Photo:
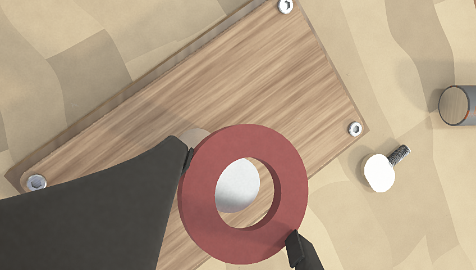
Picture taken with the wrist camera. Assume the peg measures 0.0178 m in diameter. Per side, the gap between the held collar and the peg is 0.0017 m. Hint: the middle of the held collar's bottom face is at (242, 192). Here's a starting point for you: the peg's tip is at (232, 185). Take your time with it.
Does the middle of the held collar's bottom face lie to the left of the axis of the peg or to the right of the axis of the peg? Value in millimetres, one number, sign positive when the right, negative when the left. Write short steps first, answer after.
Leading end at (242, 192), peg at (232, 185)
Gap along the axis ≈ 4.2 mm
Pushed straight on, it lands at (238, 188)
Its miss has a component of 6.1 px to the right
Scale that way ≈ 3.15 px/mm
Offset = 6.1 / 3.15 = 1.9 mm
Answer: 1.9
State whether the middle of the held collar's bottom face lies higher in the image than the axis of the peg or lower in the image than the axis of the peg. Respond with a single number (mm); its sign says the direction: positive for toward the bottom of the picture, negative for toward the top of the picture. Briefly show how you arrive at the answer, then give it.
Leading end at (242, 192), peg at (232, 185)
Gap along the axis ≈ 4.2 mm
Pushed straight on, it lands at (238, 188)
Its miss has a component of 3.5 px toward the bottom of the picture
Scale that way ≈ 3.16 px/mm
Offset = 3.5 / 3.16 = 1.1 mm
Answer: 1.1
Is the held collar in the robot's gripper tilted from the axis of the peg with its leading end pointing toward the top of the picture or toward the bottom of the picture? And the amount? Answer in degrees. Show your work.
Leading end at (242, 192)
10 mm back along its center line: (258, 196)
If it were straight, that would be at (254, 203)
The difference has a component of 5.8 px toward the top of the picture
At about 3.49 px/mm, that's 5.8 / 3.49 = 1.7 mm
Its back end leans asin(1.7 / 10) = 10° that way, so its leading end points toward the bottom of the picture
Answer: Down, 10°
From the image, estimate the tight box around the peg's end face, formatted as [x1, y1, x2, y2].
[203, 156, 259, 213]
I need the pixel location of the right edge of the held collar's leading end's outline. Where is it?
(300, 185)
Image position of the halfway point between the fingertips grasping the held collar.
(240, 195)
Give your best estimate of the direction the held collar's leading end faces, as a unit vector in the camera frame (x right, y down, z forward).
[-0.41, 0.00, 0.91]
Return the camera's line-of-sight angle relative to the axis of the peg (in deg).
24°
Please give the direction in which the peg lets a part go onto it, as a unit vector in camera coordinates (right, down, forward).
[-0.30, -0.18, 0.94]
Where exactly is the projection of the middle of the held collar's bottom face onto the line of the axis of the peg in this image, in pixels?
(236, 189)
